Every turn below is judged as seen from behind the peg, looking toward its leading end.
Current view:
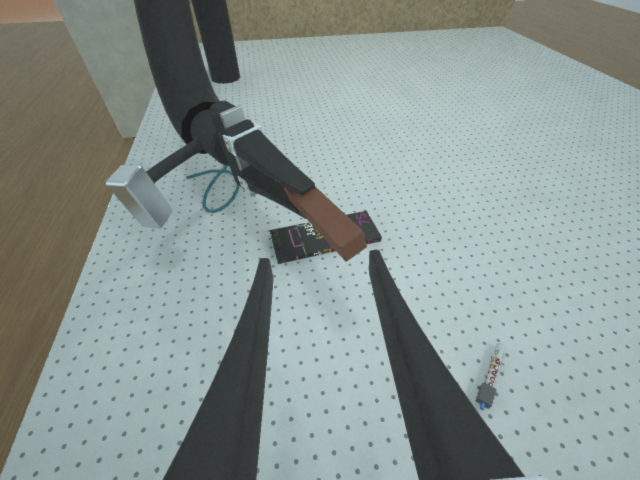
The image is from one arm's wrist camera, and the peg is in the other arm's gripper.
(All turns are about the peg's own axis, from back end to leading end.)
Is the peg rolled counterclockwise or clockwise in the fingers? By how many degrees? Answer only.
10 degrees clockwise
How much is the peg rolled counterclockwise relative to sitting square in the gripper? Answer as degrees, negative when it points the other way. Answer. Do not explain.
-10
